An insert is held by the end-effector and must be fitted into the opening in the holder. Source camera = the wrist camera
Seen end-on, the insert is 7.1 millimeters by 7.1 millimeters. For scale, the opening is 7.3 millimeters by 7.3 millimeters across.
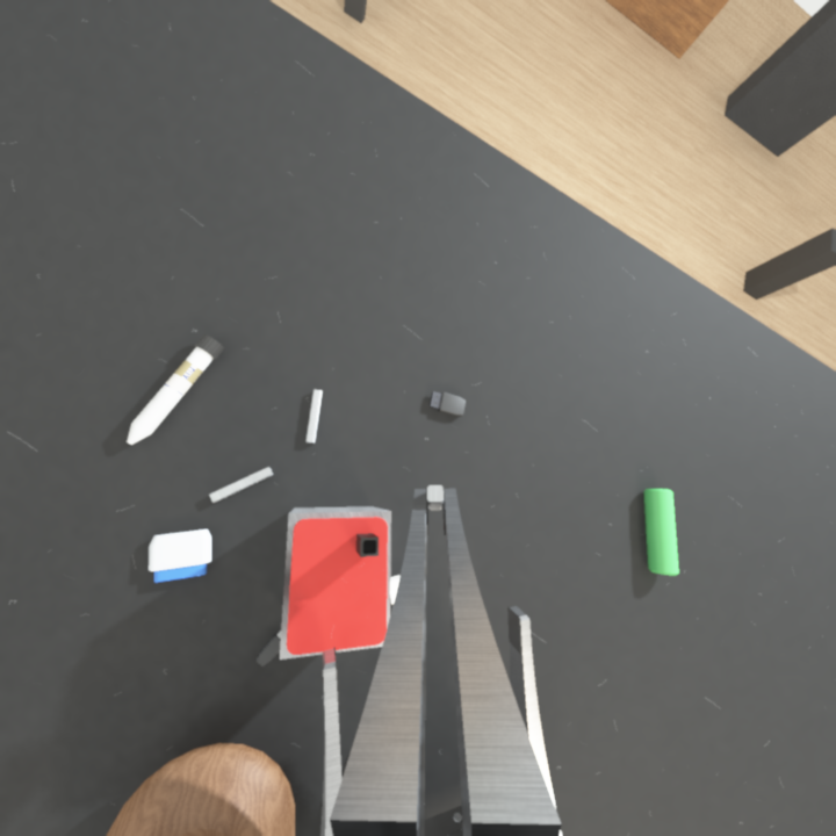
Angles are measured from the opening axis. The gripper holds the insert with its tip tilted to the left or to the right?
The tip is tilted to the right.
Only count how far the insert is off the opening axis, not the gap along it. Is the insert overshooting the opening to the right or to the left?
right
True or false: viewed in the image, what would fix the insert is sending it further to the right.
False
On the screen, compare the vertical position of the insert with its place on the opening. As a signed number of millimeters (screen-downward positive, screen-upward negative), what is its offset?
-22.1 mm
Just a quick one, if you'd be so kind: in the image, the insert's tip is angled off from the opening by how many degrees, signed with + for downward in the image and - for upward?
+8°
